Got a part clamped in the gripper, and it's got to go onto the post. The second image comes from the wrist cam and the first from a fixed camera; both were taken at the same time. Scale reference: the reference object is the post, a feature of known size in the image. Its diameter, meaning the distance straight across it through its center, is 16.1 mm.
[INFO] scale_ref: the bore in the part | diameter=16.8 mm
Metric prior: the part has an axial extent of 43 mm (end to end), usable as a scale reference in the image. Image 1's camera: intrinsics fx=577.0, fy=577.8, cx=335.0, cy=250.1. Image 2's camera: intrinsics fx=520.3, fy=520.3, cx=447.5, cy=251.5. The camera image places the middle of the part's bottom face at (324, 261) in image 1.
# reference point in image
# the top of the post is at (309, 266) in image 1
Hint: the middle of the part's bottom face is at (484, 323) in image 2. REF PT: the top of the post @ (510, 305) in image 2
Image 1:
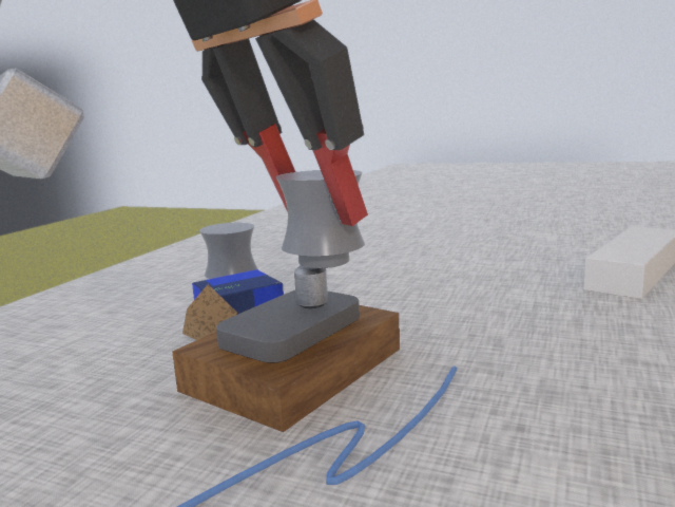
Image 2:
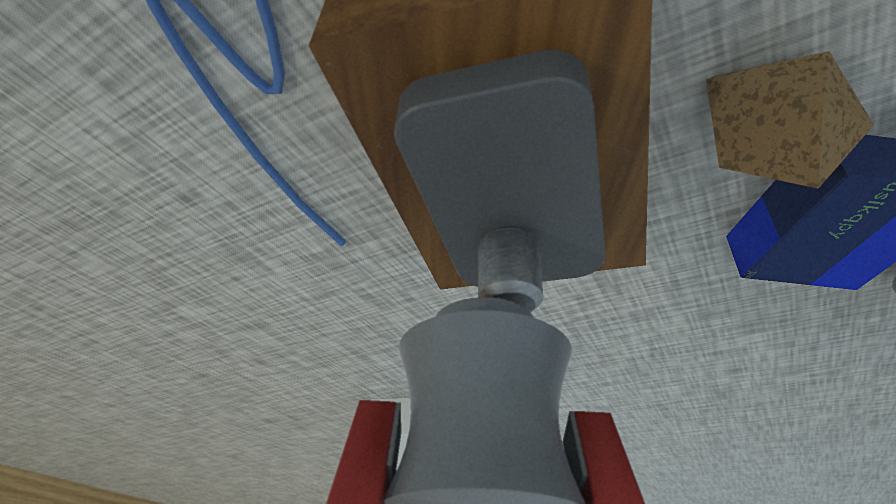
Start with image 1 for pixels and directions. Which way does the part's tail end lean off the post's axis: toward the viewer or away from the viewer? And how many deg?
0°

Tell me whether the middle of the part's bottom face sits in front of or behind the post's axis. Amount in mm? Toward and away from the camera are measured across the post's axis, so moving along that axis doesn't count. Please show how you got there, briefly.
Image 1: leading end at (324, 261), post at (309, 266)
Image 2: leading end at (484, 323), post at (510, 305)
Let g be the gap along the axis, d the offset away from image 1's camera, and s the offset to the right in image 1
s ≈ 7.2 mm
In image 1 it looks 2.0 mm out along the axis: 0.96 g + 0.27 d = 2.0
In image 2 it looks -6.6 mm across the axis (right is positive): 0.75 d - 0.66 s = -6.6
Solving: g = 2.8 mm, d = -2.5 mm
=> In front, 2.5 mm

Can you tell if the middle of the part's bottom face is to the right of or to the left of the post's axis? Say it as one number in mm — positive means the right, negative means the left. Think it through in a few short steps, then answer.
Leading end at (324, 261), post at (309, 266)
Gap along the axis ≈ 2.7 mm
Pushed straight on, it lands at (324, 266)
Its miss has a component of 14.5 px to the right
Scale that way ≈ 2.02 px/mm
Offset = 14.5 / 2.02 = 7.2 mm
=> 7.2
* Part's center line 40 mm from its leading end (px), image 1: (319, 180)
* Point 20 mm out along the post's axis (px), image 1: (307, 227)
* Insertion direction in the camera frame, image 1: [0.05, 0.97, 0.25]
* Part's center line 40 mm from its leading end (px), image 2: (483, 497)
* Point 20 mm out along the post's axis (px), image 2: (513, 383)
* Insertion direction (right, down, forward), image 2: [0.04, -0.80, 0.60]
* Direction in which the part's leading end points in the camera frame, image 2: [0.05, -0.80, 0.60]
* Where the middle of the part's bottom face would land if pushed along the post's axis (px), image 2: (484, 313)
